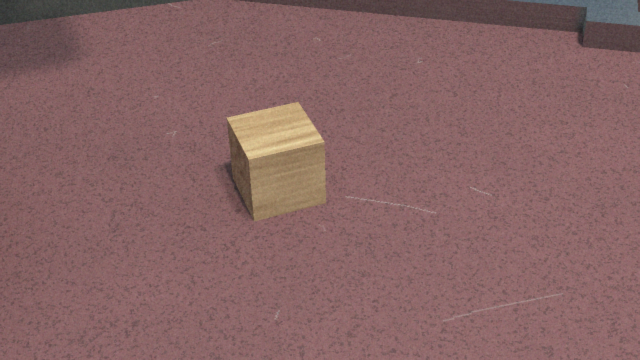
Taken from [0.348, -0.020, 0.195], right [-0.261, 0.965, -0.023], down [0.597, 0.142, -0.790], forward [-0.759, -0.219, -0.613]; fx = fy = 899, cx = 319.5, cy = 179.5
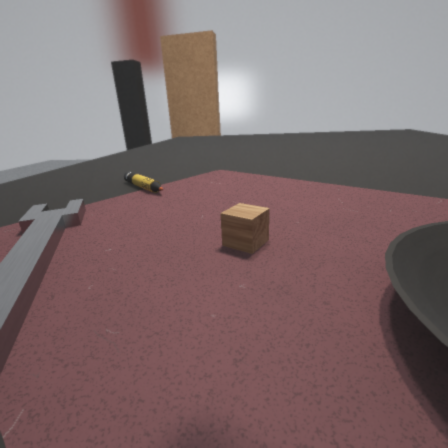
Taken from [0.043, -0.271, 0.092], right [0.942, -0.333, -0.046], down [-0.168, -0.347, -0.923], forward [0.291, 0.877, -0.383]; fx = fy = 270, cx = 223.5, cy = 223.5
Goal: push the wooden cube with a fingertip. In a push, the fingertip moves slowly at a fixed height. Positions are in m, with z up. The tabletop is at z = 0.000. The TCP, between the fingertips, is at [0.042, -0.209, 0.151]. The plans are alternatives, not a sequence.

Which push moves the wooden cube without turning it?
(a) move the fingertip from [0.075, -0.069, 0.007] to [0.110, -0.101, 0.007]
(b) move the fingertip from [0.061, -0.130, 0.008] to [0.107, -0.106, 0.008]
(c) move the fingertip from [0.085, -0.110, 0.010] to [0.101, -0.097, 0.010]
(b)
